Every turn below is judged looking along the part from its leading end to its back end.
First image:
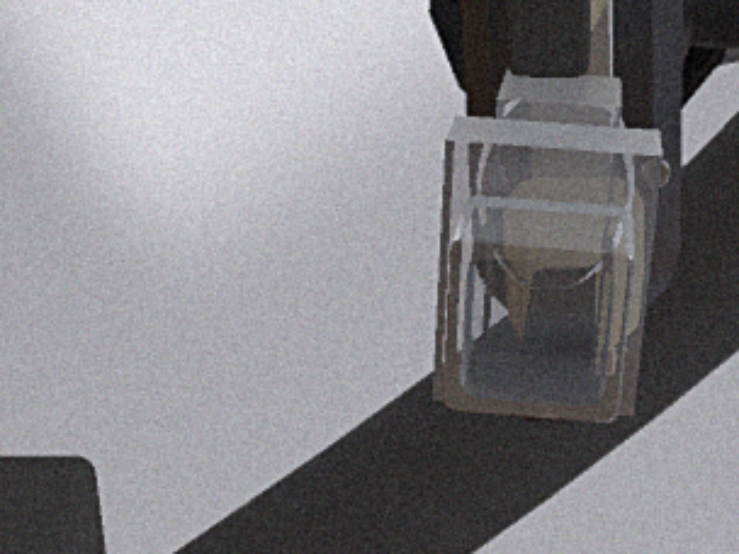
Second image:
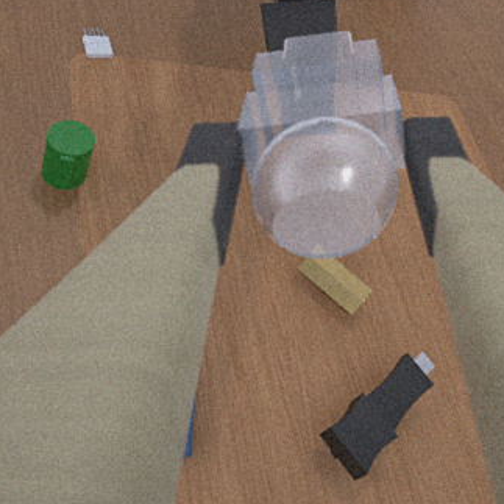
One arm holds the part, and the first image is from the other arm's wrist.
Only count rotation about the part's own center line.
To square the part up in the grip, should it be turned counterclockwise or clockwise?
Counterclockwise
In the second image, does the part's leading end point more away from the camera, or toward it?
Away
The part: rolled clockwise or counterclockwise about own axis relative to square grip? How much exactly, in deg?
Clockwise, 6°
